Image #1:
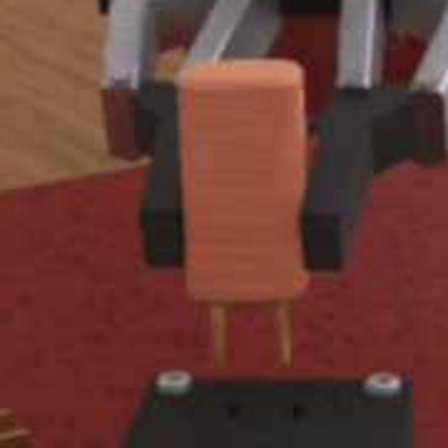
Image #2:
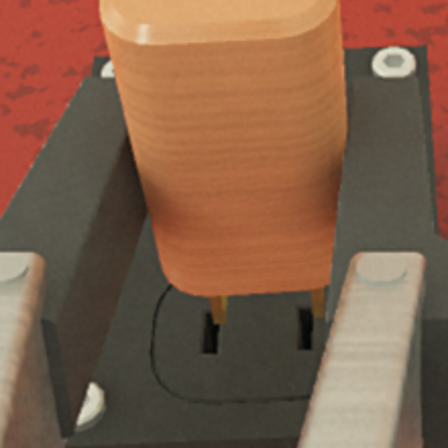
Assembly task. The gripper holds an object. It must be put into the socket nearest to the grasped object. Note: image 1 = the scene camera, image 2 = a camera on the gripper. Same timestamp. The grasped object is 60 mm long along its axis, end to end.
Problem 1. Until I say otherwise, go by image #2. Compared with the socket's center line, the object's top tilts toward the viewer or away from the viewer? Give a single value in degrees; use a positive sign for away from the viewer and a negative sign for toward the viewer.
-2
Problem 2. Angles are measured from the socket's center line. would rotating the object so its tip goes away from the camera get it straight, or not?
no
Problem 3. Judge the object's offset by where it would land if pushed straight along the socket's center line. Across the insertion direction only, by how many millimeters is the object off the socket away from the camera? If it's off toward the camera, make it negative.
-2.2 mm
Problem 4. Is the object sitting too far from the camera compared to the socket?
No
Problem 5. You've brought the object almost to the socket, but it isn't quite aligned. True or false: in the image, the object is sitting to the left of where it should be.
False
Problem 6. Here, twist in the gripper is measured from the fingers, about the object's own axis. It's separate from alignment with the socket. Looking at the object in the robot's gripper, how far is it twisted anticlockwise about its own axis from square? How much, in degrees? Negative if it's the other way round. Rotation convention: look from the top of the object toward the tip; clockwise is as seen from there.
5
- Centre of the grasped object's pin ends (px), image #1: [251, 365]
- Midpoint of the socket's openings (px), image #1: [264, 409]
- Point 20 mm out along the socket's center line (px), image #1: [260, 314]
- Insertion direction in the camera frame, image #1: [0.02, 0.96, 0.30]
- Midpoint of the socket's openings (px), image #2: [258, 329]
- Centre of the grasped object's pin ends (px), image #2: [270, 301]
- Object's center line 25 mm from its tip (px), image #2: [251, 181]
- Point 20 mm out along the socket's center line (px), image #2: [243, 236]
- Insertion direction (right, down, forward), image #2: [0.00, 0.67, 0.74]
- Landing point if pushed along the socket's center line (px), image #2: [275, 339]
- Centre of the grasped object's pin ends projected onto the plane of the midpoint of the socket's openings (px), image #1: [253, 406]
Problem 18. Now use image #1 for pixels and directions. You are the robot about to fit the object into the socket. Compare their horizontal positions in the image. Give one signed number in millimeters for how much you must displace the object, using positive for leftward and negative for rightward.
-2.1 mm
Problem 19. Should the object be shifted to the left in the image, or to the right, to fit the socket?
It should be shifted to the right.
